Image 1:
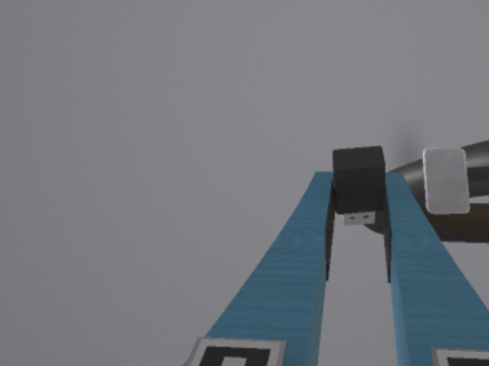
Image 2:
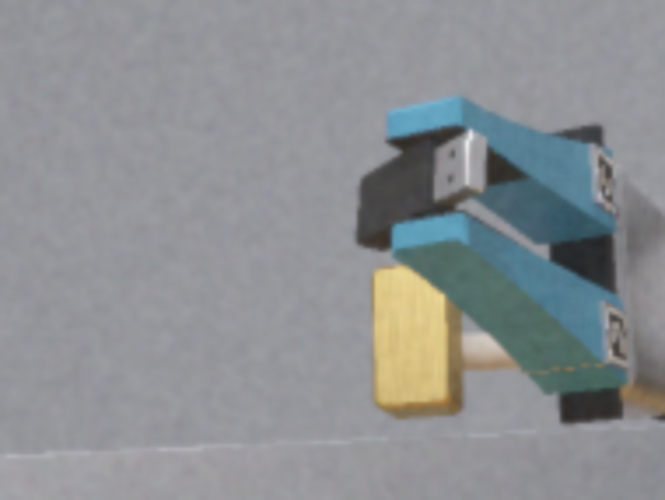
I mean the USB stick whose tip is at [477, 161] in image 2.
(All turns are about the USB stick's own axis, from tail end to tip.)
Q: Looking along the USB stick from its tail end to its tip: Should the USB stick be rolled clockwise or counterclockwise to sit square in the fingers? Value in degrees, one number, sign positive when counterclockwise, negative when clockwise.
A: -7
